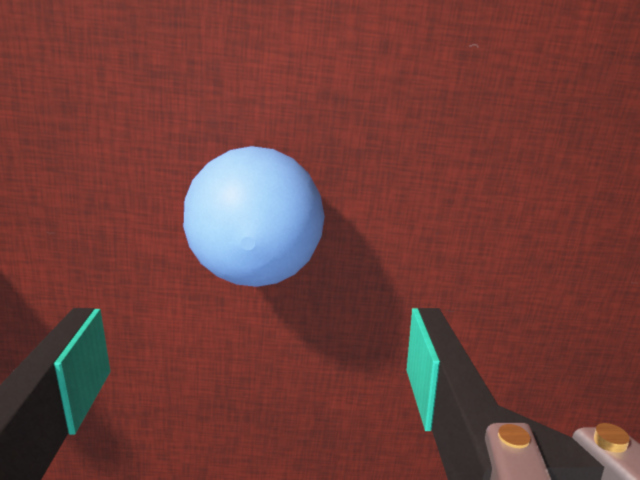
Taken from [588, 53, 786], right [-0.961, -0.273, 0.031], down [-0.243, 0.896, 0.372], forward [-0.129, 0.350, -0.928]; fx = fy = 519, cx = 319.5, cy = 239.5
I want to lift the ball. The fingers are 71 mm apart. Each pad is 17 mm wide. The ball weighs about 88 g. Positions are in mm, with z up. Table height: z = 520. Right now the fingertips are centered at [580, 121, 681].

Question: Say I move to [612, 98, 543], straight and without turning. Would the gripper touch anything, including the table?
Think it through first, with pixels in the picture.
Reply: Path of the gripper's tip: [259, 340] to [227, 116]
Height above the table: 161 mm to 23 mm
Nothing is in the way.
Answer: No.
